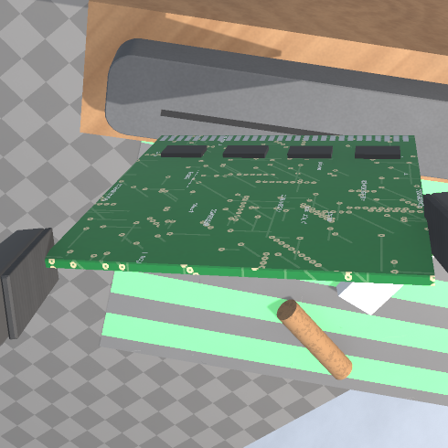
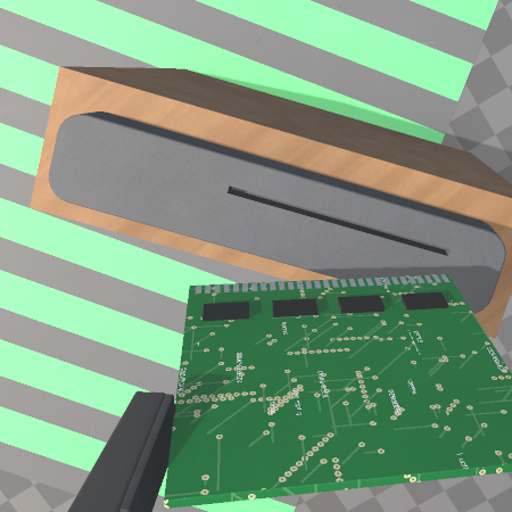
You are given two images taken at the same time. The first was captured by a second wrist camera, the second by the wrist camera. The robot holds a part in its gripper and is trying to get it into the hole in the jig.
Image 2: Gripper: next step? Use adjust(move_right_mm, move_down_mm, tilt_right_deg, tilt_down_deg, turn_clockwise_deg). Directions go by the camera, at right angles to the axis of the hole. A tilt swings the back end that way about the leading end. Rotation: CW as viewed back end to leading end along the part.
adjust(2.8, -9.2, -11, -11, 14)
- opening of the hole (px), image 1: (270, 128)
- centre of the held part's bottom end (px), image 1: (283, 138)
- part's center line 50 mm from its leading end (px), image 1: (239, 239)
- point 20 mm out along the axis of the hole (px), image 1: (274, 167)
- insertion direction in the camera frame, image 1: [-0.01, -0.43, 0.90]
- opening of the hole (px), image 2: (339, 221)
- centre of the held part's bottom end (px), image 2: (323, 282)
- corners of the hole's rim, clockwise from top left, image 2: (231, 186), (448, 248), (445, 255), (229, 193)
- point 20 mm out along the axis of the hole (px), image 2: (336, 240)
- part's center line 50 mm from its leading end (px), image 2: (363, 434)
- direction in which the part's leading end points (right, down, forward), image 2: [-0.19, -0.35, 0.92]
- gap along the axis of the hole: 22.6 mm
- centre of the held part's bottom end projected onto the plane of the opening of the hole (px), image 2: (329, 255)
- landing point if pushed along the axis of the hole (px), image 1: (277, 96)
